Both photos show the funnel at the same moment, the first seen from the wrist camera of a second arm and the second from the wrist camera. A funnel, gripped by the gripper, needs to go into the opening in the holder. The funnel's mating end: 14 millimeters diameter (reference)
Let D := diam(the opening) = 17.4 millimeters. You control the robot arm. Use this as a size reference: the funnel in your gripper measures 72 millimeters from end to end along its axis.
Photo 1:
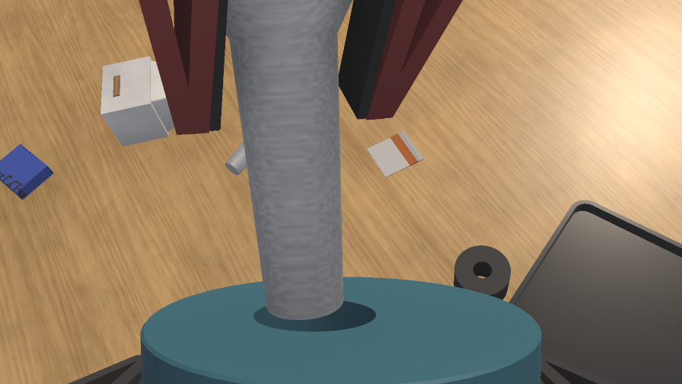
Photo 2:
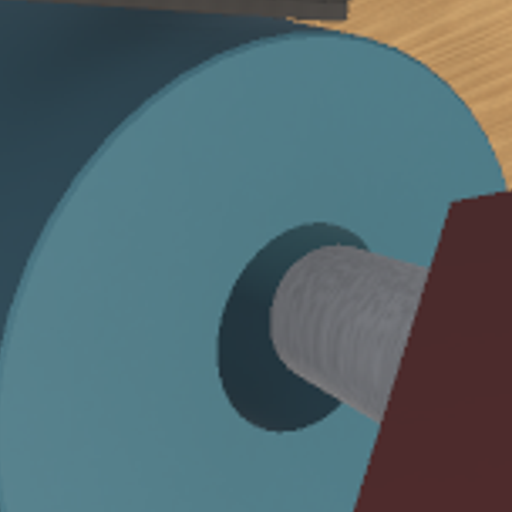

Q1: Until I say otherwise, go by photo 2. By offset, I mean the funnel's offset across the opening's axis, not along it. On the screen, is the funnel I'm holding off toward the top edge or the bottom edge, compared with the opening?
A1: top
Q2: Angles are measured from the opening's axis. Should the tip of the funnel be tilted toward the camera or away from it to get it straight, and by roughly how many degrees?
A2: Toward the camera, 11.6°
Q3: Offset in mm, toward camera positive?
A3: -1.0 mm
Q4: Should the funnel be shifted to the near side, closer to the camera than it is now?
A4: Yes
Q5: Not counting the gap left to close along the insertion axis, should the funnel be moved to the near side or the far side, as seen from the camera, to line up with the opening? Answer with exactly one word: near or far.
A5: near
